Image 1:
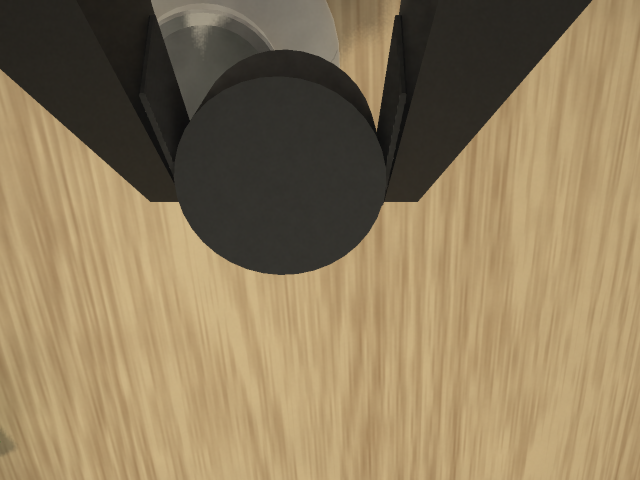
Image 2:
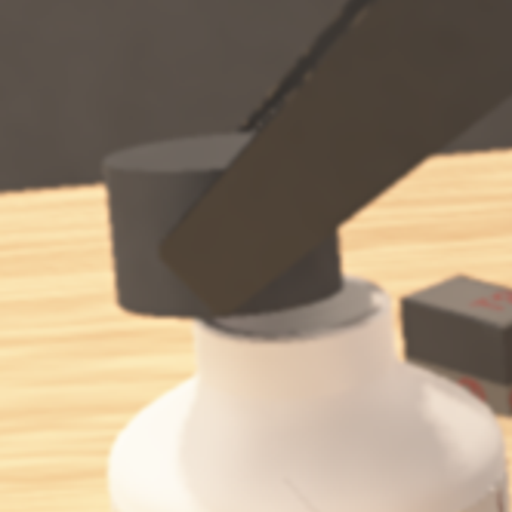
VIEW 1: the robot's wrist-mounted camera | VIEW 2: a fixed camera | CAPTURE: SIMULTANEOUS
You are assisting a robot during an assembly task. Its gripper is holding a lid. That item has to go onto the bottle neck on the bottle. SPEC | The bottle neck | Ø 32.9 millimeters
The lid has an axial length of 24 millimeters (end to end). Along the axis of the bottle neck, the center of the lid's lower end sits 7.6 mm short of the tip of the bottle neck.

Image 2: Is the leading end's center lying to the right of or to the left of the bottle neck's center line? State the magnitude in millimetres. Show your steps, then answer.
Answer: Leading end at [230, 296], bottle neck at [290, 303]
Gap along the axis ≈ 7.6 mm
Pushed straight on, it lands at [234, 340]
Its miss has a component of 59.5 px left
Scale that way ≈ 6.17 px/mm
Offset = 59.5 / 6.17 = 9.6 mm
=> left, 9.6 mm
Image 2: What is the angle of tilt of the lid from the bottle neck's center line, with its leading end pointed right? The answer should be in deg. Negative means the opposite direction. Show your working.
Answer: Leading end at [230, 296]
20 mm back along its center line: [219, 174]
If it were straight, that would be at [218, 178]
The difference has a component of 1.0 px right
At about 6.3 px/mm, that's 1.0 / 6.3 = 0.2 mm
Its rear end leans asin(0.2 / 20) = 1° that way, so its leading end points left
=> -1
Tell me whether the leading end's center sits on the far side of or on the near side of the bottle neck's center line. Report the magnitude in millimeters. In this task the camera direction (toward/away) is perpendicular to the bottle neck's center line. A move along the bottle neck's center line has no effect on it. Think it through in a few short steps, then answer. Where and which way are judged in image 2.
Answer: Image 2: leading end at [230, 296], bottle neck at [290, 303]
Image 1: leading end at [286, 140], bottle neck at [207, 93]
Let g be the gap along the axis, d the offset away from image 2's camera, and s the offset to the right in image 2
s ≈ -9.6 mm
In image 2 it looks 2.1 mm out along the axis: 0.94 g + 0.34 d = 2.1
In image 1 it looks 16.0 mm across the axis (right is positive): -0.99 d - 0.14 s = 16.0
Solving: g = 7.6 mm, d = -14.8 mm
=> near side, 14.8 mm
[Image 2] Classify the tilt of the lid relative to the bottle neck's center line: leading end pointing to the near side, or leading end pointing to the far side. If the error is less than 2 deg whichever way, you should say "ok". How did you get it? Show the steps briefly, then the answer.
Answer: Leading end at [230, 296]
20 mm back along its center line: [219, 174]
If it were straight, that would be at [218, 178]
The difference has a component of 5.8 px to the far side
At about 1.9 px/mm, that's 5.8 / 1.9 = 3.1 mm
Its rear end leans asin(3.1 / 20) = 9° that way, so its leading end points to the near side
=> near side
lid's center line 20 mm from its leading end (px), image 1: [281, 175]
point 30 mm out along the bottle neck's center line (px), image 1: [207, 136]
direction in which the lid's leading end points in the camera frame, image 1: [0.00, -0.45, 0.89]
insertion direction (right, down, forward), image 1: [-0.15, -0.44, 0.88]
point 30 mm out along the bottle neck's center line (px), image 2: [274, 131]
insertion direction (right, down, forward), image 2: [0.12, 0.96, 0.26]
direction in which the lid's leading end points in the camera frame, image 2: [0.10, 0.99, 0.11]
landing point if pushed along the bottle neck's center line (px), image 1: [282, 129]
